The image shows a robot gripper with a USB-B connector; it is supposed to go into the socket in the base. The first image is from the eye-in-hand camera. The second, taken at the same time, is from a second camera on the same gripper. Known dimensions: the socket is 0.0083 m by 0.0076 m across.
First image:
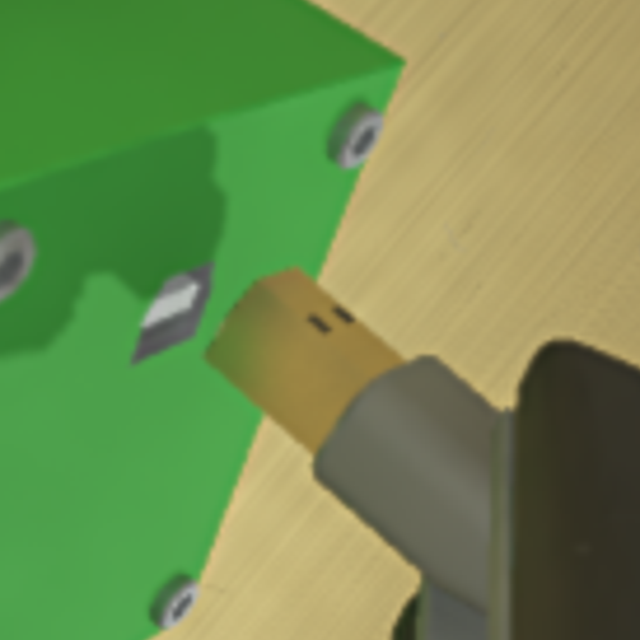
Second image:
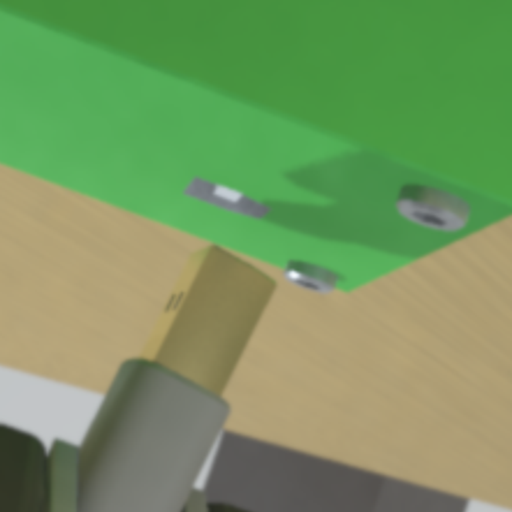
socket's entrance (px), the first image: x=176, y=311
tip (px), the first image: x=252, y=308
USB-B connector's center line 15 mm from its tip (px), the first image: x=400, y=438
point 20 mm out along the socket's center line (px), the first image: x=383, y=457
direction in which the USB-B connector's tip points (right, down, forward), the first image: [-0.75, -0.65, 0.15]
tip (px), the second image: x=236, y=265
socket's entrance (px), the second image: x=227, y=199
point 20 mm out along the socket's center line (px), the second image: x=154, y=406
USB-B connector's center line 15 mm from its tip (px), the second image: x=163, y=410
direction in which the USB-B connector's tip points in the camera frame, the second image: [0.45, -0.89, 0.01]
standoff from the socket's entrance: 5.0 mm
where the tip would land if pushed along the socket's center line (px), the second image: x=254, y=214
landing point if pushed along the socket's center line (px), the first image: x=201, y=273

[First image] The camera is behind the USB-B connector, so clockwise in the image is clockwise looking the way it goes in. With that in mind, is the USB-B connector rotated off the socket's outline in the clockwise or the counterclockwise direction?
It's rotated off in the clockwise direction.

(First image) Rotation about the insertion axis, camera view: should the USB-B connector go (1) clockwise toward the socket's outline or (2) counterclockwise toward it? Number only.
2

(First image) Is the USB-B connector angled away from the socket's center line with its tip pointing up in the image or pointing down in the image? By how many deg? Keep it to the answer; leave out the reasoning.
6 deg up

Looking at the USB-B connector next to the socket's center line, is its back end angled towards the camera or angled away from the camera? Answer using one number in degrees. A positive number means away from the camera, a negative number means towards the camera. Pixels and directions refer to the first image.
+5

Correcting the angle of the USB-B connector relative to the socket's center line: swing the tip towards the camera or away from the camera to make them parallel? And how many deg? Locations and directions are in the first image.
5 deg away

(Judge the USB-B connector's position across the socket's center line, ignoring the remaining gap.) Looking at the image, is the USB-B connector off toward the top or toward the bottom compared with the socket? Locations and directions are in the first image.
It's off toward the top of the image.

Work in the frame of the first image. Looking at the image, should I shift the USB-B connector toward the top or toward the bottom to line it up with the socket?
Shift it toward the bottom of the image.

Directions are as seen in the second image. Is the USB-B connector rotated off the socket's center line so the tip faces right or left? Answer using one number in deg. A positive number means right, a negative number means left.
+8

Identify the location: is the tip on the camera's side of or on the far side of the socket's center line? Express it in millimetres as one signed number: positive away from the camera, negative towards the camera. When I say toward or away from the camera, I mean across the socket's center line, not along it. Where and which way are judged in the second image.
+2.0

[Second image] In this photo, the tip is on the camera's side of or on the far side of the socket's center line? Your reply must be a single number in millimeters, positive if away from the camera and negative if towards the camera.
+2.0
